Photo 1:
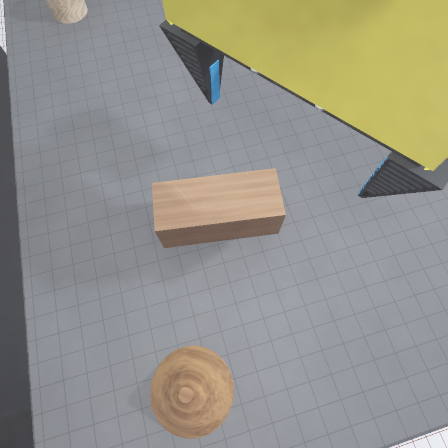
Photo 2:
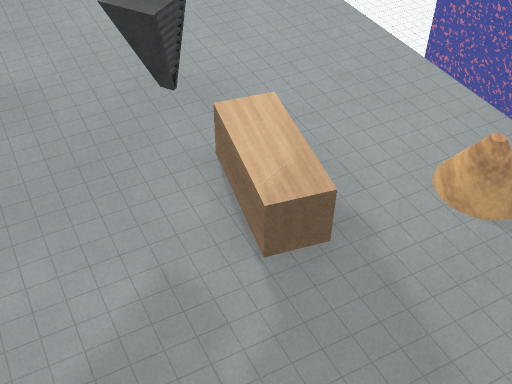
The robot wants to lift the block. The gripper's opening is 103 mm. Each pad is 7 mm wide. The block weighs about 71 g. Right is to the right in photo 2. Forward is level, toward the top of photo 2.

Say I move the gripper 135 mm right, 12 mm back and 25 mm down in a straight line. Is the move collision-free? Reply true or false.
true
